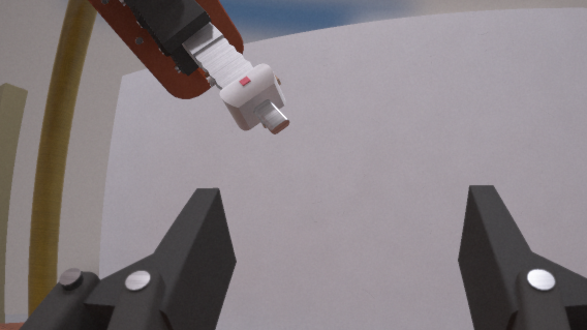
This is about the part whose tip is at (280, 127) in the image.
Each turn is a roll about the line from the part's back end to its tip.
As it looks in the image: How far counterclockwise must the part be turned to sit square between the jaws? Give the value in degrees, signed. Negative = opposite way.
6

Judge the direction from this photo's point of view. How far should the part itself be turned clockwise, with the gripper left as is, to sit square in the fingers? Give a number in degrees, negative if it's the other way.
-6
